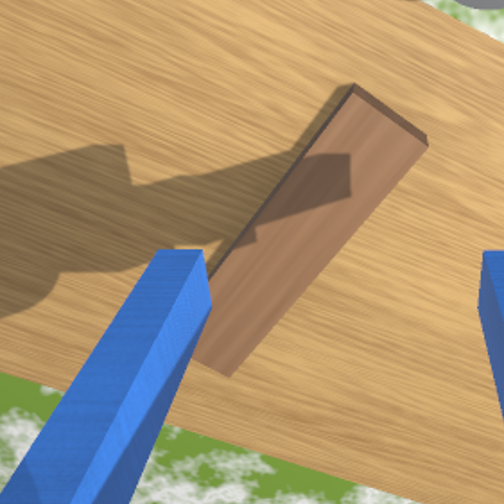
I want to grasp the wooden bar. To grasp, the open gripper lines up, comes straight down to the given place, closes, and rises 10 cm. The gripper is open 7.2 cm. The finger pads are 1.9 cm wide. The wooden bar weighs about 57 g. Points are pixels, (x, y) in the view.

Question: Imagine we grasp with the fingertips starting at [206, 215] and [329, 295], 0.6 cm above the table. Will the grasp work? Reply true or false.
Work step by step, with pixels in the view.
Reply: Way in: clear.
The fingers overlap it by 0.8 cm from their tips.
Width at the pads: 4.0 cm
Once gripped, the pads press on it head-on.
Weight: about 57 g
Center of mass: [285, 246], 1.0 cm horizontally from the middle of where it's gripped
The pads can hold that.
Answer: true
